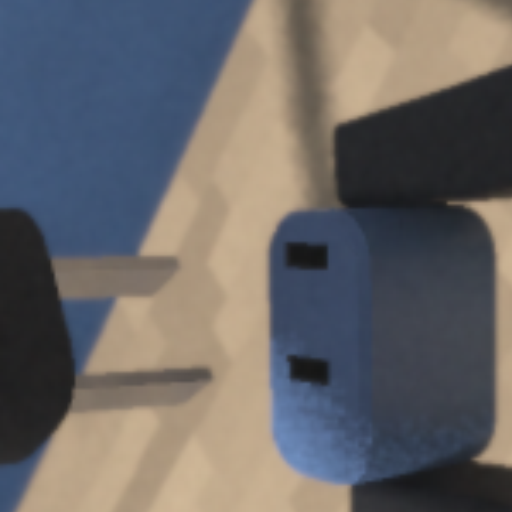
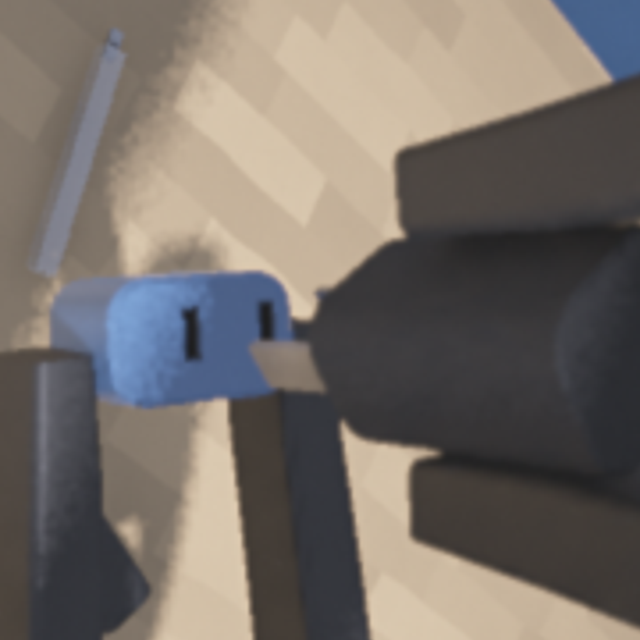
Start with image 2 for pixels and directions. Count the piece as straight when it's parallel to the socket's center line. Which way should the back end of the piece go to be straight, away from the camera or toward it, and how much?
Toward the camera, 2.4 degrees.
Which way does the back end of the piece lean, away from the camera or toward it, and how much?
Away from the camera, 2.4 degrees.
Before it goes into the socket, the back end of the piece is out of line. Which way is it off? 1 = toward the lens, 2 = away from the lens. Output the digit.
2
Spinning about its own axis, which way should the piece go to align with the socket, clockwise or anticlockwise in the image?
It should go clockwise.
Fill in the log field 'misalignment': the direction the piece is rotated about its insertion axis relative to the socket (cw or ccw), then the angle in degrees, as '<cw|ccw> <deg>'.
ccw 30.0
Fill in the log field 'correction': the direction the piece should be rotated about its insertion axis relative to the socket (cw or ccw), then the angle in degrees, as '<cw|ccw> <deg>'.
cw 30.0
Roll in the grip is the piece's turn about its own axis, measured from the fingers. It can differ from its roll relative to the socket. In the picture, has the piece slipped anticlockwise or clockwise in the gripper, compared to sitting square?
anticlockwise
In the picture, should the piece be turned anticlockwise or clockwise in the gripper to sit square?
clockwise
